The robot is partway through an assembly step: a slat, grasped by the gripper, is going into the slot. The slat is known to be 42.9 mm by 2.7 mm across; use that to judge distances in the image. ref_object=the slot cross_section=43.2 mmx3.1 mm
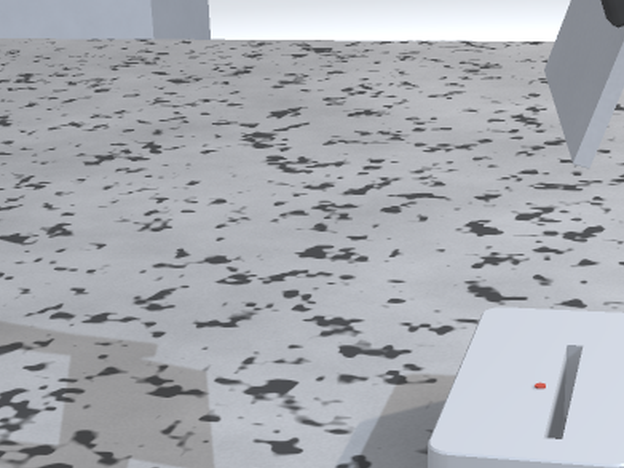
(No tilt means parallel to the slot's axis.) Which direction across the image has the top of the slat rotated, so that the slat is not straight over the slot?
Right
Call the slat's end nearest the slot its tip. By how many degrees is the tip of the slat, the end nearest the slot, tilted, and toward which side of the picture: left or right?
19° to the left
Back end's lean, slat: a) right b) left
a
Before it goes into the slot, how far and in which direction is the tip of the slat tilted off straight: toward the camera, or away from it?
6° away from the camera
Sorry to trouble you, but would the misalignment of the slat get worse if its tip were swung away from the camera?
Yes
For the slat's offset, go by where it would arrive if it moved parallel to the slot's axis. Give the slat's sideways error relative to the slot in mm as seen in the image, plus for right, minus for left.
-2.0 mm
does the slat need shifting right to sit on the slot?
yes
